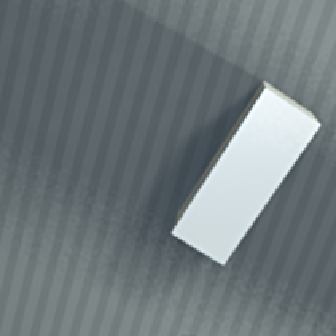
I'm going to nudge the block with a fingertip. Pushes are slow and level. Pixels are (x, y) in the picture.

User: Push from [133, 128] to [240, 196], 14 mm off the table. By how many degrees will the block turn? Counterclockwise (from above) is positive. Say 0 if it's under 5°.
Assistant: 43
